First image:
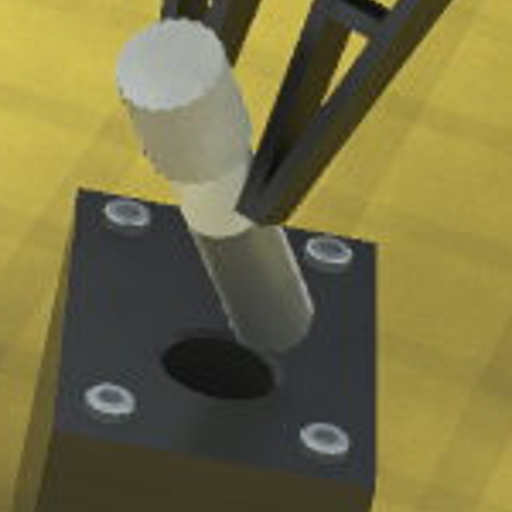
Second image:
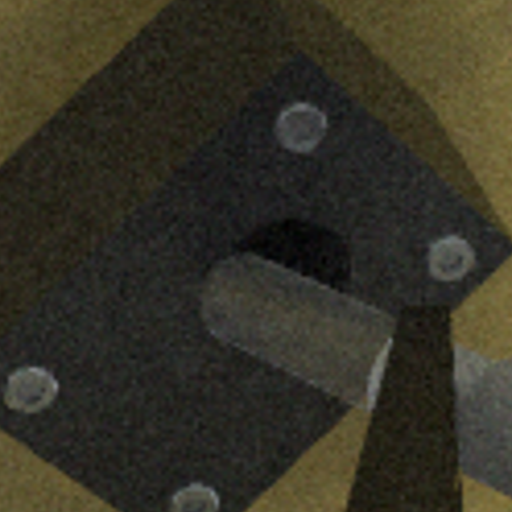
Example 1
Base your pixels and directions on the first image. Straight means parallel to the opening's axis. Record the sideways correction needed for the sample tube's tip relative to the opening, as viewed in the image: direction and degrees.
Left, 20°
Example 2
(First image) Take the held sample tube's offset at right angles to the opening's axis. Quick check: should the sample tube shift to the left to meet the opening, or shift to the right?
It should shift to the left.
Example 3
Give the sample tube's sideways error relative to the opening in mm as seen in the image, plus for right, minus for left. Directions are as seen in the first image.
+4 mm
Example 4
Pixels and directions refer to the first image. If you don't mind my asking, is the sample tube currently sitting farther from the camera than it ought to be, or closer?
farther
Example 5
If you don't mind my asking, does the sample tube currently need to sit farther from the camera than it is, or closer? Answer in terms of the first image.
closer
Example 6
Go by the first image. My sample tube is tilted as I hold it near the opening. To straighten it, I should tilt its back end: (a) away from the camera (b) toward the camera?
a
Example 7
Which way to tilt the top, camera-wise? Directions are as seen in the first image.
Away from the camera.
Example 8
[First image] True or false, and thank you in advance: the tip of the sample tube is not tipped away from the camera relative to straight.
False
